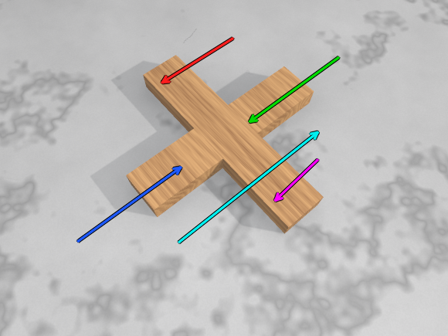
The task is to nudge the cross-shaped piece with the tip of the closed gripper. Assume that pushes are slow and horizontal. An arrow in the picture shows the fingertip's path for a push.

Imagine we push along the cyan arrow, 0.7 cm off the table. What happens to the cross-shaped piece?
It slides, and turns counterclockwise by about 45° (seen from above).

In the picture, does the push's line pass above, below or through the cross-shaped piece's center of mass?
Below it

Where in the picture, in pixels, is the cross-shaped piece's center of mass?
[225, 136]

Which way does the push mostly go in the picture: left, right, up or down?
right
